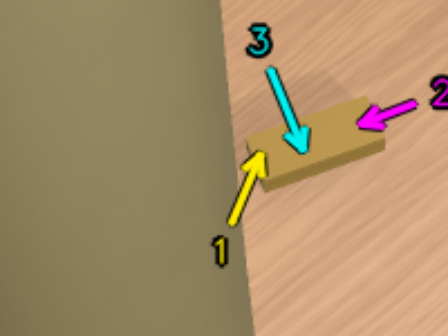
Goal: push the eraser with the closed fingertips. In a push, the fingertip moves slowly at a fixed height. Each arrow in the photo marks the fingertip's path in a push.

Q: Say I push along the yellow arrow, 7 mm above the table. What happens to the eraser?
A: It slides, and turns clockwise by about 15° (seen from above).

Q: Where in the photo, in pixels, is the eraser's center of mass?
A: (315, 143)

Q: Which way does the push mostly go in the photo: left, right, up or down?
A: up

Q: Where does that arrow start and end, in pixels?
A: From (232, 222) to (260, 155)
